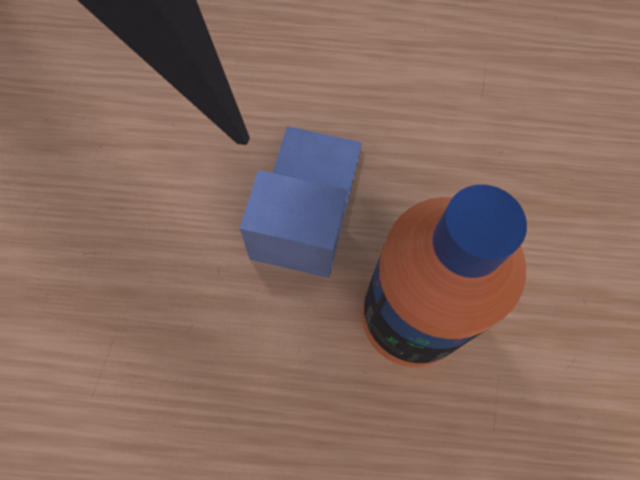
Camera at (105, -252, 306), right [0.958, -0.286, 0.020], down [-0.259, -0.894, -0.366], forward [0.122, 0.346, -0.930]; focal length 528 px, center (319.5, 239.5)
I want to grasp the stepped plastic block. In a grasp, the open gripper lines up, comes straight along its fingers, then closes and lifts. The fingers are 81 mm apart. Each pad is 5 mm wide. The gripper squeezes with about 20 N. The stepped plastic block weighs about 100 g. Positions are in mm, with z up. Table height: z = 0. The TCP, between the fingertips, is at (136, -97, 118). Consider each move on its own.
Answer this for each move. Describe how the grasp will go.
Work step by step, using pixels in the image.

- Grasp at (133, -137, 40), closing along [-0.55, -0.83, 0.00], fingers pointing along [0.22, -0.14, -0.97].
Open fingertips: (276, 284) and (321, 155)
Their height above the table: 40 mm
Way in: clear.
The fingers overlap it by 10 mm from their tips.
Width at the pads: 35 mm
Once gripped, the pads press on it head-on.
Weight: about 100 g
Center of mass: (300, 213)
The pads can hold that.
Answer: It's held firmly, and lifts cleanly.

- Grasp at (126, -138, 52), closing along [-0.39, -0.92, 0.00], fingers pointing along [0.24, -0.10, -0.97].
Open fingertips: (275, 284) and (296, 145)
Their height above the table: 52 mm
Way in: clear.
Between the pads: nothing. They close 3 mm short of it.
Answer: The fingers miss it, and close on air.

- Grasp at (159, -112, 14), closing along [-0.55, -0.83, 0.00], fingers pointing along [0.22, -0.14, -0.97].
Open fingertips: (310, 246) and (347, 134)
Their height above the table: 14 mm
Way in: a finger hits the stepped plastic block at (288, 221).
Answer: A finger hits the stepped plastic block on the way in.

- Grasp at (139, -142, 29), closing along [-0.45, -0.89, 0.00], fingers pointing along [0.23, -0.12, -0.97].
Open fingertips: (298, 297) and (324, 167)
Their height above the table: 29 mm
Way in: clear.
The fingers overlap it by 21 mm from their tips.
Width at the pads: 35 mm
Once gripped, the pads press on it head-on.
Weight: about 100 g
Center of mass: (300, 213)
The pads can hold that.
Answer: It's held firmly, and lifts cleanly.

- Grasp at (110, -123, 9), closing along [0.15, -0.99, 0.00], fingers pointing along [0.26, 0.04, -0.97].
Open fingertips: (232, 172) and (283, 283)
Their height above the table: 9 mm
Way in: clear.
The fingers overlap it by 42 mm from their tips.
They meet a corner or a slope.
That's too steep for friction to hold.
Answer: It slips out as the fingers close.

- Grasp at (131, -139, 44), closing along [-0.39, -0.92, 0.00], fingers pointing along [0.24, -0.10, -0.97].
Open fingertips: (286, 289) and (305, 153)
Their height above the table: 44 mm
Way in: clear.
The fingers overlap it by 6 mm from their tips.
Width at the pads: 36 mm
Once gripped, the pads press on it about 5° from head-on.
Weight: about 100 g
Center of mass: (300, 213)
The pads can hold that.
Answer: It's held firmly, and lifts cleanly.
